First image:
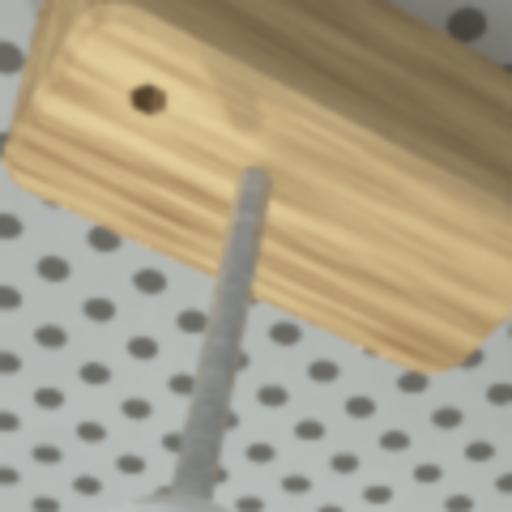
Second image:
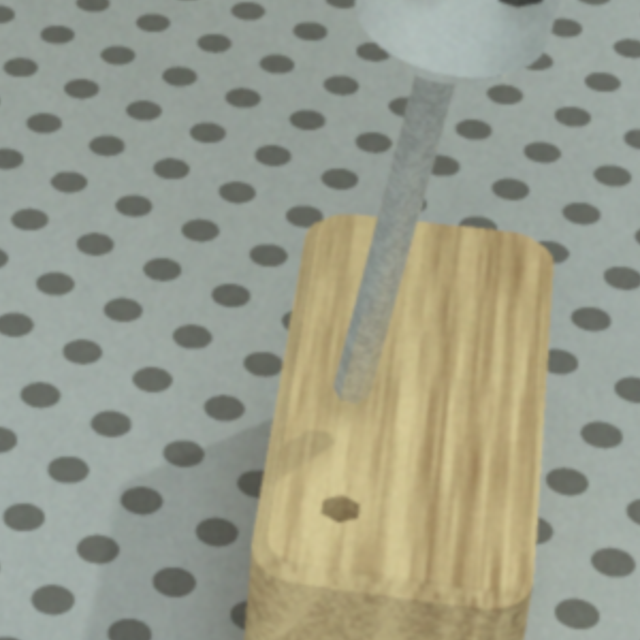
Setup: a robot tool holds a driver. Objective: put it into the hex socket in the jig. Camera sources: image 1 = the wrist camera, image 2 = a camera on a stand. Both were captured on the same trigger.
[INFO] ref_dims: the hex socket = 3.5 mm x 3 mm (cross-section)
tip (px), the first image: (255, 177)
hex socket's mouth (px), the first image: (148, 99)
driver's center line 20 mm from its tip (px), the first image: (219, 354)
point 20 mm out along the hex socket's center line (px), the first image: (124, 257)
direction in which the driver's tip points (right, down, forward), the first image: [0.14, -0.81, 0.57]
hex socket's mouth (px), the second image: (340, 508)
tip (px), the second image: (350, 393)
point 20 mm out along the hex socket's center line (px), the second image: (360, 318)
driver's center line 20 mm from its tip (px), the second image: (399, 212)
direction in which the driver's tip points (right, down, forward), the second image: [-0.07, 0.75, 0.66]
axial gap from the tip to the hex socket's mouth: 4 mm
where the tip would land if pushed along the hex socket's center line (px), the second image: (347, 425)
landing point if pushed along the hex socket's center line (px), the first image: (257, 151)
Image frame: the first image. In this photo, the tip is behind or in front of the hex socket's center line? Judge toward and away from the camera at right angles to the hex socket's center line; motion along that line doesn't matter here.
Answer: behind
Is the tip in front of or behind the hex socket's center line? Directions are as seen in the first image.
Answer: behind
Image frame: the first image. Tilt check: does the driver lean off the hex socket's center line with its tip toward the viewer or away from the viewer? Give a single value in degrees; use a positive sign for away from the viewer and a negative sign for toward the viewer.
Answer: -5
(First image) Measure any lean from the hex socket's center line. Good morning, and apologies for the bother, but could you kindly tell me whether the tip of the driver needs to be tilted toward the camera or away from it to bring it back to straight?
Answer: Away
